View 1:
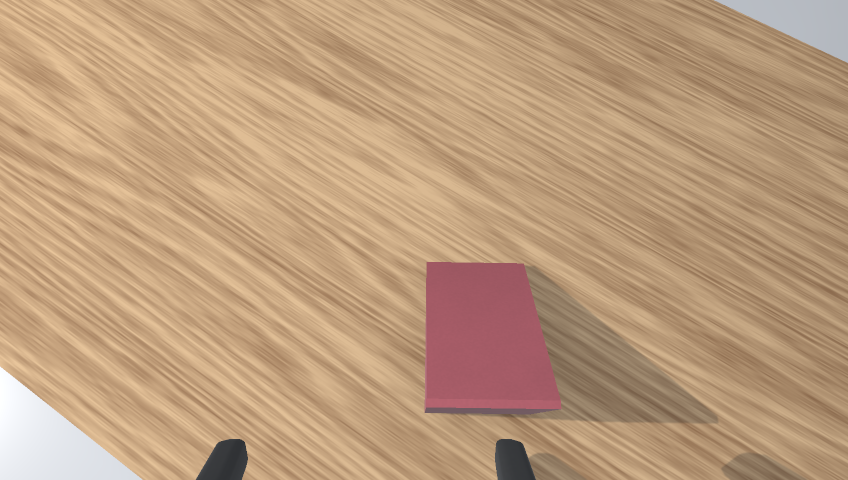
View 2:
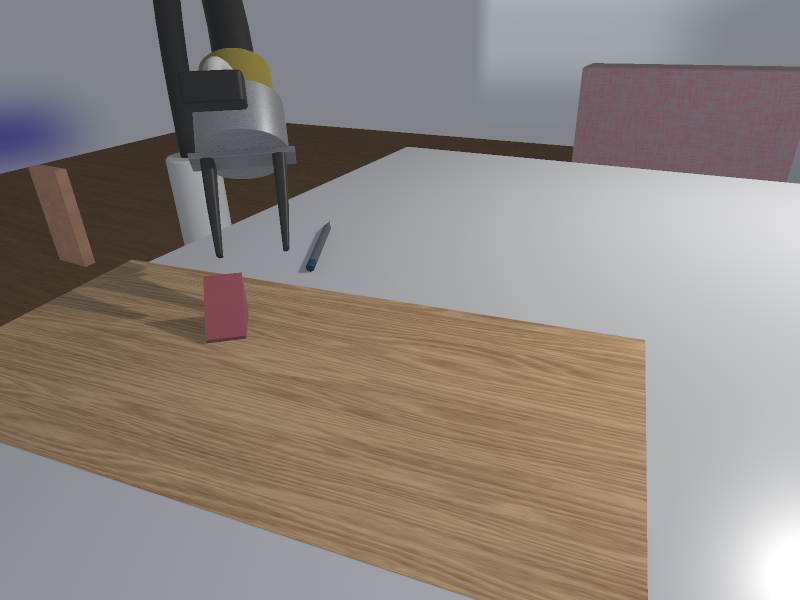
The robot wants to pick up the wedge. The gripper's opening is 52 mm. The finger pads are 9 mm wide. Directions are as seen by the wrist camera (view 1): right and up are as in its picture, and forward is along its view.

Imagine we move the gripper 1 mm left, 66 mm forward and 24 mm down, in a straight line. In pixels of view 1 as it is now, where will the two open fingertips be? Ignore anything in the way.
(310, 444) and (467, 444)

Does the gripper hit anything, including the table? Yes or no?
Yes

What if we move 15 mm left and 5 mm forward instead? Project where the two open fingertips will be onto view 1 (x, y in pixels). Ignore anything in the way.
(184, 442) and (422, 442)
